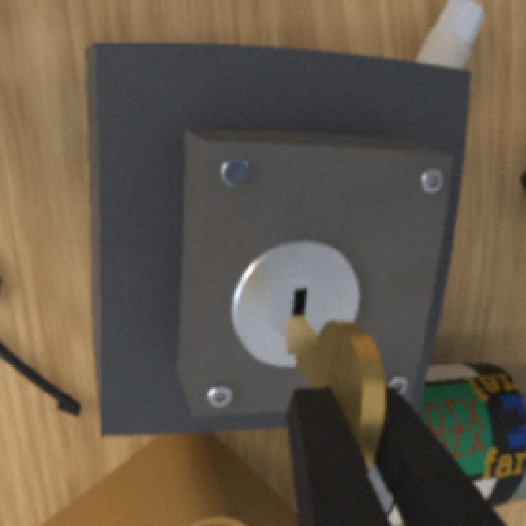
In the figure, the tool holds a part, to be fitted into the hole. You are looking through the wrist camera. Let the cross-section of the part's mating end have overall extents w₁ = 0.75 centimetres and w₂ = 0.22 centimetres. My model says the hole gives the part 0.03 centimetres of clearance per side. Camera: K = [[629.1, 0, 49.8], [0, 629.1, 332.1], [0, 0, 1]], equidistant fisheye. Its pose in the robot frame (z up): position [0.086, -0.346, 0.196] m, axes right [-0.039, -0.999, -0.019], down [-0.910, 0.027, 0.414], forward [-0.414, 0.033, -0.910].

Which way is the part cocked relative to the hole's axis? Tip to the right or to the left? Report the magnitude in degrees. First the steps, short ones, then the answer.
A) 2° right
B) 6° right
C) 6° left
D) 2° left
Tip at (292, 329)
30 mm back along its center line: (339, 405)
If it were straight, that would be at (355, 414)
The difference has a component of 17.5 px to the left
At about 6.0 px/mm, that's 17.5 / 6.0 = 2.9 mm
Its tail end leans asin(2.9 / 30) = 6° that way, so its tip points to the right
So: B
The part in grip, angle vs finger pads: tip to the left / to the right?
right
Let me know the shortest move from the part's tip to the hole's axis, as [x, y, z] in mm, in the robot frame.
[-0.2, -5.5, 0.0]
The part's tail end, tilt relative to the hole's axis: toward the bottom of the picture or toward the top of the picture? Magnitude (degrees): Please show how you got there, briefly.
Tip at (292, 329)
30 mm back along its center line: (339, 405)
If it were straight, that would be at (355, 414)
The difference has a component of 8.6 px toward the top of the picture
At about 6.1 px/mm, that's 8.6 / 6.1 = 1.4 mm
Its tail end leans asin(1.4 / 30) = 3° that way, so its tip points toward the bottom of the picture
So: up, 3°
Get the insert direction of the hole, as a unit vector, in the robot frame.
[0.00, 0.00, -1.00]
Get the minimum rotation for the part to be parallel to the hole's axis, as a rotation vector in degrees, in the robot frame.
[5, -3, 0]
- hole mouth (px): (299, 307)
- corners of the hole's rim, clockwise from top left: (294, 288), (307, 288), (303, 325), (290, 325)
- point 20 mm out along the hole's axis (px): (335, 350)
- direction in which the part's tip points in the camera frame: [0.12, -0.37, 0.92]
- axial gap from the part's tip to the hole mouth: 11.3 mm
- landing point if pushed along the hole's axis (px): (274, 306)
